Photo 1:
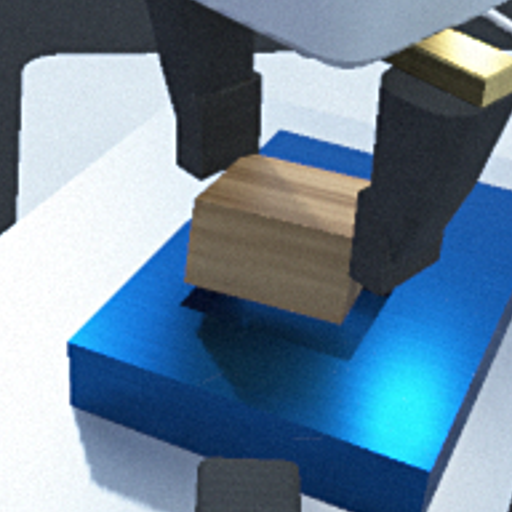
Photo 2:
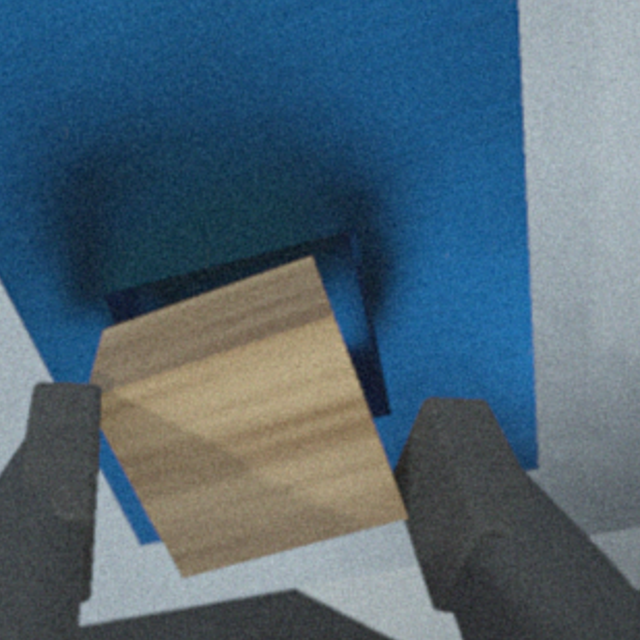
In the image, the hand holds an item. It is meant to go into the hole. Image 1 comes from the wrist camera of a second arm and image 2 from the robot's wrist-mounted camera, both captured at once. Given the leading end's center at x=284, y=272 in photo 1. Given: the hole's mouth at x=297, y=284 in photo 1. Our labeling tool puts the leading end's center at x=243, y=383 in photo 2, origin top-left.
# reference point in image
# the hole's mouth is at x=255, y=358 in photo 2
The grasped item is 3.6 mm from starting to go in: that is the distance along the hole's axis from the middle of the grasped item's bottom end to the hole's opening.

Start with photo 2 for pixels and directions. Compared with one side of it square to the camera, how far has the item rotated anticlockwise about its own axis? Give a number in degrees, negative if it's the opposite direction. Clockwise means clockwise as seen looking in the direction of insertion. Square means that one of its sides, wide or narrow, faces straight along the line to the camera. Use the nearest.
+16

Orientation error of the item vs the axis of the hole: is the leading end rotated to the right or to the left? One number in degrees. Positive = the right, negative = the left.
+1

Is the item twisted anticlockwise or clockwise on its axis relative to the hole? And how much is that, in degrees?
anticlockwise, 6 degrees

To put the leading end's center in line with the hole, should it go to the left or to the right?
right

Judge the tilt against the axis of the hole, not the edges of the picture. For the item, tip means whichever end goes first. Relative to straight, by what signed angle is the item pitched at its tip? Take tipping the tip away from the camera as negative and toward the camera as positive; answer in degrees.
-10°

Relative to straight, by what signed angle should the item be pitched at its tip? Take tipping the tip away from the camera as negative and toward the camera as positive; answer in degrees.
+10°

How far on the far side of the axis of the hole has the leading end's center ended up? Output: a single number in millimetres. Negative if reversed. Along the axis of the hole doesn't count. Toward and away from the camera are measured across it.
+2

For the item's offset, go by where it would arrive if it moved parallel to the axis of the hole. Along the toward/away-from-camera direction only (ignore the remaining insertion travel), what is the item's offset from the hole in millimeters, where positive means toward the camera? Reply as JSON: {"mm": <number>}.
{"mm": -2}

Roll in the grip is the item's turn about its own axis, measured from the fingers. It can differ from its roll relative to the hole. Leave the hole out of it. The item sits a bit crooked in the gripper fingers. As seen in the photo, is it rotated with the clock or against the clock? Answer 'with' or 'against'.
against

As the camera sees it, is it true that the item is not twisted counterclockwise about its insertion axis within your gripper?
No
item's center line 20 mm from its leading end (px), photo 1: x=297, y=192
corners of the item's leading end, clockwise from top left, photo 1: x=236, y=227, x=376, y=262, x=341, y=324, x=184, y=282
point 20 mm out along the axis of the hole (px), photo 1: x=305, y=212
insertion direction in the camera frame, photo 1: [-0.05, 0.81, 0.58]
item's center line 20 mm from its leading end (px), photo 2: x=250, y=459
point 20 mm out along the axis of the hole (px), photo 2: x=270, y=446
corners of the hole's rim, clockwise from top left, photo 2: x=102, y=294, x=355, y=228, x=391, y=414, x=176, y=461
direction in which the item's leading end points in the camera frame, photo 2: [0.06, -0.40, 0.92]
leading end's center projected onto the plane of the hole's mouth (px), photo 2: x=241, y=369
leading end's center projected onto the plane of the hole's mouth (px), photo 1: x=283, y=285

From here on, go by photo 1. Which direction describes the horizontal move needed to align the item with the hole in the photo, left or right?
Right

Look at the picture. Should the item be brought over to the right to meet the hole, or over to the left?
right

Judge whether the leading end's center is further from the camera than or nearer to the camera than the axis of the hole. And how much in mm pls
nearer, 1 mm
